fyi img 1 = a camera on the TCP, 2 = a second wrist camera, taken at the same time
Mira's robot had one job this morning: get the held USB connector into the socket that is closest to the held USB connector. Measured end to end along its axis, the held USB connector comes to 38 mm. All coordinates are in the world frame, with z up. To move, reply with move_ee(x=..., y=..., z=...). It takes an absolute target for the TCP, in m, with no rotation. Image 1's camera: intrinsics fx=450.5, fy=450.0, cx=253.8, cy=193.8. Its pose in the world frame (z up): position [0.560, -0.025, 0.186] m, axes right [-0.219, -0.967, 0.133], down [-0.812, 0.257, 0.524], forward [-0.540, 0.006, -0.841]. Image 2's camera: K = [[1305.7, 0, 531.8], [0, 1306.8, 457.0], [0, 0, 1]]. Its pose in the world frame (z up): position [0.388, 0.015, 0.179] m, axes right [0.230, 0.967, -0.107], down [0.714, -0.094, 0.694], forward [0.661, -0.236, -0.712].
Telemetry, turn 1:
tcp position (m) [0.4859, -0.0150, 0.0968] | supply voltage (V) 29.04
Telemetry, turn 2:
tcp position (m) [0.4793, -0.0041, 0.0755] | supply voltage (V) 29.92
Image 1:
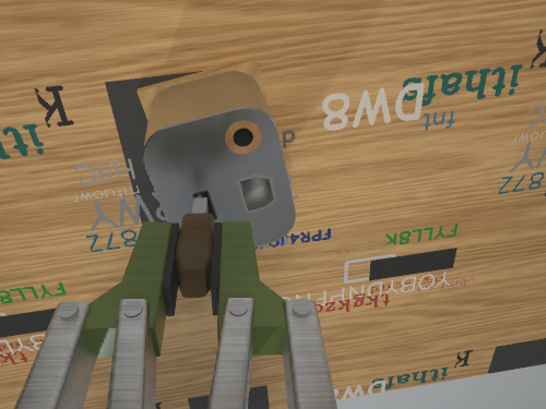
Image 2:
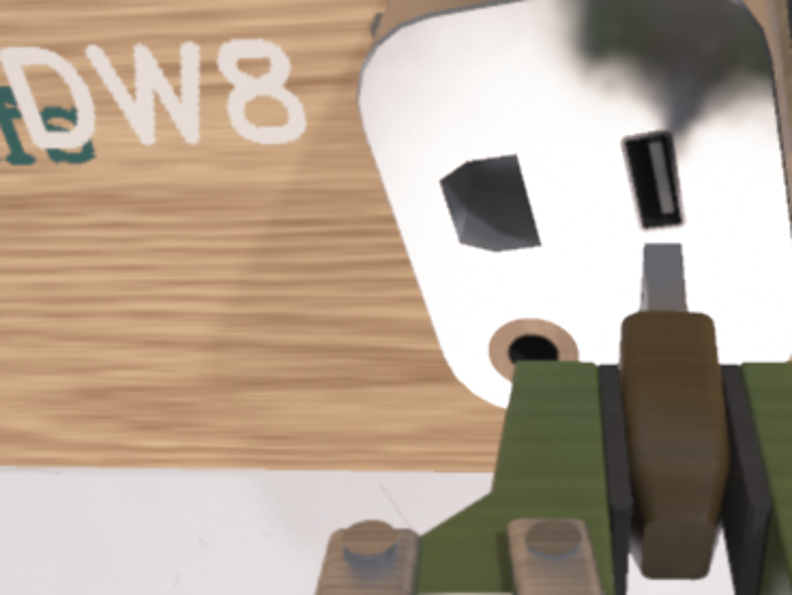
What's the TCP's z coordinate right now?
0.0755
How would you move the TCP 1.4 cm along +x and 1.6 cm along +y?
move_ee(x=0.4933, y=0.0119, z=0.0755)
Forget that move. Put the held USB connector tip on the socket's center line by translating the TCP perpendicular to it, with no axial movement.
move_ee(x=0.4737, y=-0.0042, z=0.0755)
